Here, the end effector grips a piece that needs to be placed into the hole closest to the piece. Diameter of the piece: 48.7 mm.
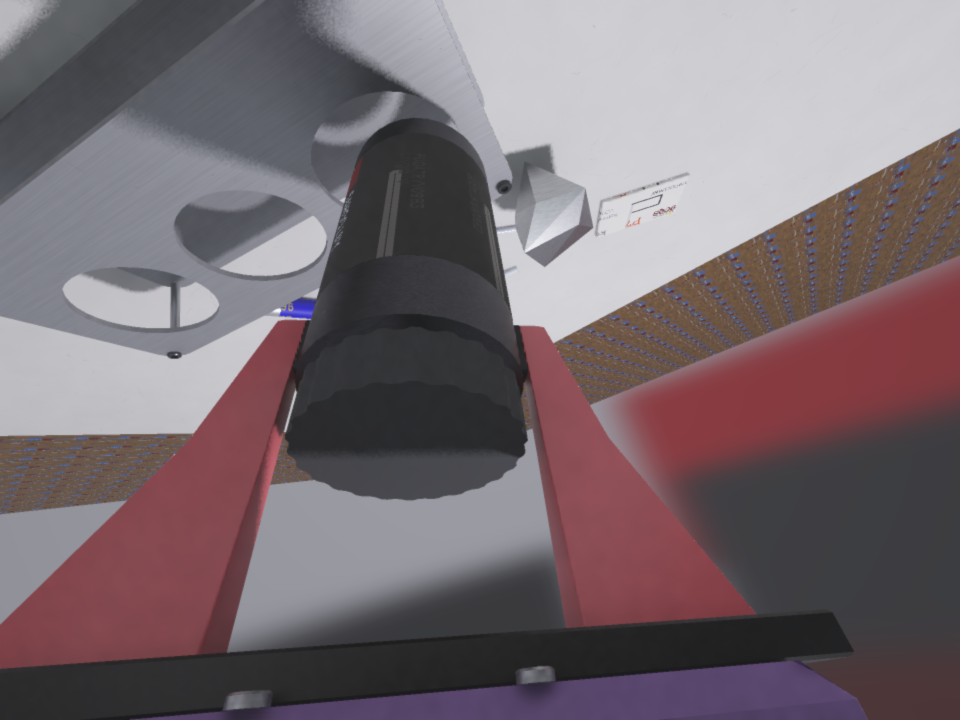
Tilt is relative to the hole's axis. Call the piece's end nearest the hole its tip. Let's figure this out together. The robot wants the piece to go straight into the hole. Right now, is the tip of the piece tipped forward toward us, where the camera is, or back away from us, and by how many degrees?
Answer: Back away from us, 20 degrees.
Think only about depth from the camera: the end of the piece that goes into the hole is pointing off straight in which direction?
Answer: Away from the camera
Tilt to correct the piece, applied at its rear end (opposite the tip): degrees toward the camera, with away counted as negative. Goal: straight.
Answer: -20°
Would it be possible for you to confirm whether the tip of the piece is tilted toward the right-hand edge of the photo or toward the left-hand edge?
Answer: It is tilted toward the right-hand edge.
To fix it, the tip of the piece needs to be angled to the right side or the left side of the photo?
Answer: It needs to be angled to the left side.
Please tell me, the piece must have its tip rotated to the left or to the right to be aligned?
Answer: To the left.
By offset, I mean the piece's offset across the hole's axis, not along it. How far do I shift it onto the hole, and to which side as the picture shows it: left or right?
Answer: 9 mm to the left
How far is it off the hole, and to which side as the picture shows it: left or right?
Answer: 9 mm to the right
